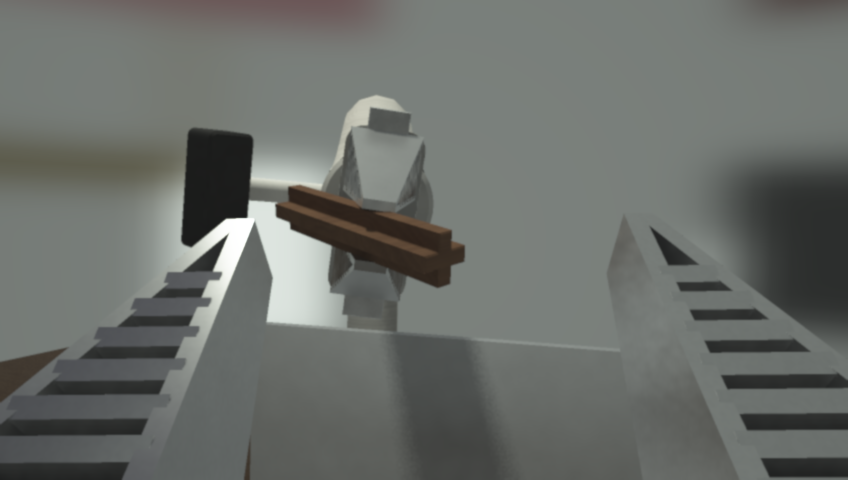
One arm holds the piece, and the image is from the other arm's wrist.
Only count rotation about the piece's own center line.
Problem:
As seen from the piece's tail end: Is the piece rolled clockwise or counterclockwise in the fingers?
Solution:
clockwise
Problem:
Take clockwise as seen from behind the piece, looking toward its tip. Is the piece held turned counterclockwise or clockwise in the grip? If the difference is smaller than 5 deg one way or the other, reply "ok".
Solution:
clockwise
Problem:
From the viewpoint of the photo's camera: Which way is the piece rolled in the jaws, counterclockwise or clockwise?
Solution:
counterclockwise
